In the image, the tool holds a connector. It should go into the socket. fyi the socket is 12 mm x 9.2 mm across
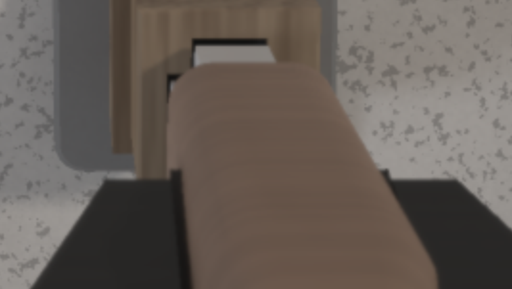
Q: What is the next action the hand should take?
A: It's lined up and straight, so slide it straight in.
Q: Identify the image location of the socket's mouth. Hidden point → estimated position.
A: (228, 101)
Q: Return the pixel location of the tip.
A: (230, 107)
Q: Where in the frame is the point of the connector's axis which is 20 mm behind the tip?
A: (257, 187)
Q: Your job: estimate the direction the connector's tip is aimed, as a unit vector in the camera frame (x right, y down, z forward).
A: [0.00, -0.14, 0.99]
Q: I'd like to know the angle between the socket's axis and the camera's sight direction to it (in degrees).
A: 19 deg
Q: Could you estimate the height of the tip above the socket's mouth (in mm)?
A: 1.5 mm
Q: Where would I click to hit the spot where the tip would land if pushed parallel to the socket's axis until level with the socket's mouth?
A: (228, 102)
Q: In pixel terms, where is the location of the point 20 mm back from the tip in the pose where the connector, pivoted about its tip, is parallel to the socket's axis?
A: (257, 187)
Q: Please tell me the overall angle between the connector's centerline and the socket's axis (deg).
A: 0 deg
